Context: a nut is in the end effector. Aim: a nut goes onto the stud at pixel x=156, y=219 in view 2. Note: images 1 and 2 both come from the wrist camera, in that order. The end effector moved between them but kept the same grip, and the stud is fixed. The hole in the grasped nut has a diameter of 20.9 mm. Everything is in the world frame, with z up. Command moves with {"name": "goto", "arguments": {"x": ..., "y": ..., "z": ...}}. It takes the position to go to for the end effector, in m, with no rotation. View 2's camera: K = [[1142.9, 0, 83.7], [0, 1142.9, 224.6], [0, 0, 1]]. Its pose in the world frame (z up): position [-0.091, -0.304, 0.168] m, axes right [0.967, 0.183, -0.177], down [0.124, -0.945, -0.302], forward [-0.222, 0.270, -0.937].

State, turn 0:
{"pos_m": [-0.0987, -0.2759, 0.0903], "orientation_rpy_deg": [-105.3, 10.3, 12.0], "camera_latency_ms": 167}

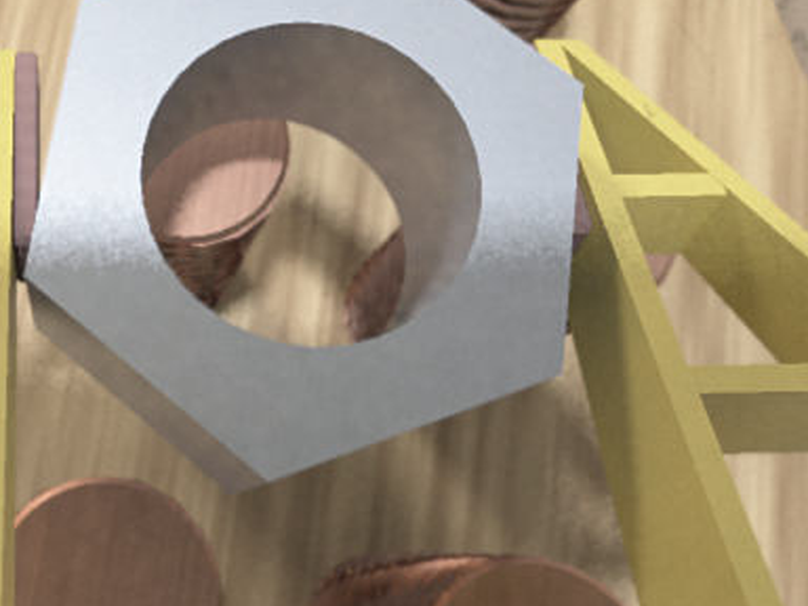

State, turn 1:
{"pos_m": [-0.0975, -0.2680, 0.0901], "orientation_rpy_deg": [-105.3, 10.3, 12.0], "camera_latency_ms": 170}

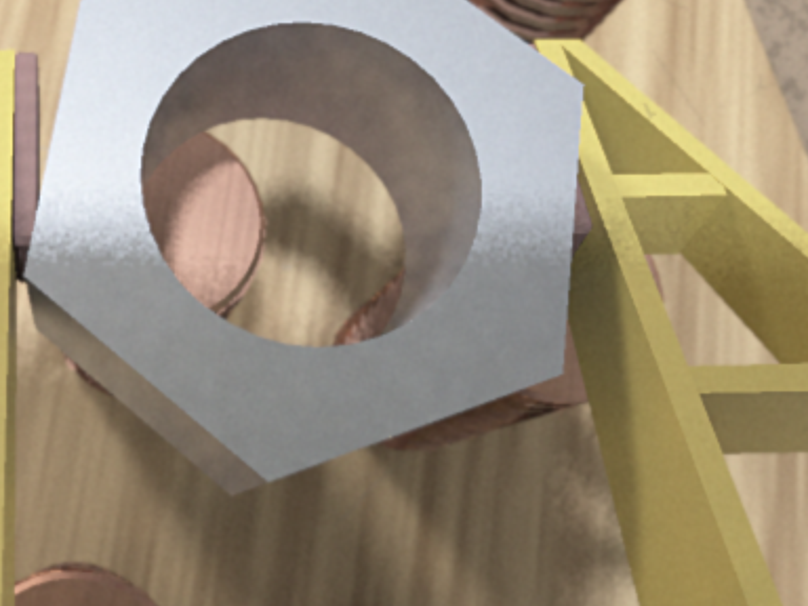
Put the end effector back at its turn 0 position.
{"name": "goto", "arguments": {"x": -0.0987, "y": -0.2759, "z": 0.0903}}
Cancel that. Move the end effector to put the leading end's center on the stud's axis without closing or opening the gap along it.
{"name": "goto", "arguments": {"x": -0.1058, "y": -0.2635, "z": 0.0916}}
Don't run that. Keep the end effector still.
{"name": "goto", "arguments": {"x": -0.0975, "y": -0.2680, "z": 0.0901}}
